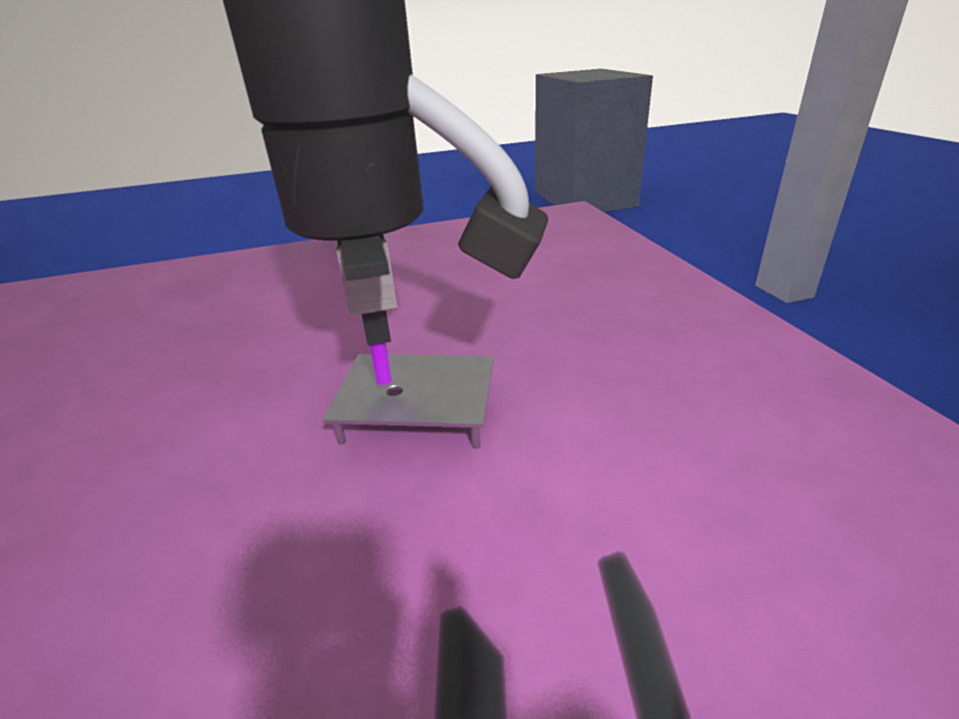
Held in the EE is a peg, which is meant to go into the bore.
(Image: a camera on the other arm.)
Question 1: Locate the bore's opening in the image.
[394, 390]

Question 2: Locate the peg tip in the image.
[384, 380]

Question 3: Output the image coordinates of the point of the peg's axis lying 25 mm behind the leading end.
[377, 344]

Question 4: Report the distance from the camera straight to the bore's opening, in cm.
32.4 cm

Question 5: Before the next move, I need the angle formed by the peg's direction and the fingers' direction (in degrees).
1°

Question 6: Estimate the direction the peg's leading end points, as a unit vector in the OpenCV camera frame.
[0.04, 0.84, 0.54]

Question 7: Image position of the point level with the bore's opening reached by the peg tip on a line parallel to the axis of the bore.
[386, 392]

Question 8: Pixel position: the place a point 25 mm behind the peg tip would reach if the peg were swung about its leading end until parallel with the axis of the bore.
[377, 344]

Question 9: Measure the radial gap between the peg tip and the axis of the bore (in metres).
0.0051 m

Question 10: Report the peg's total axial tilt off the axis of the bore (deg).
0°
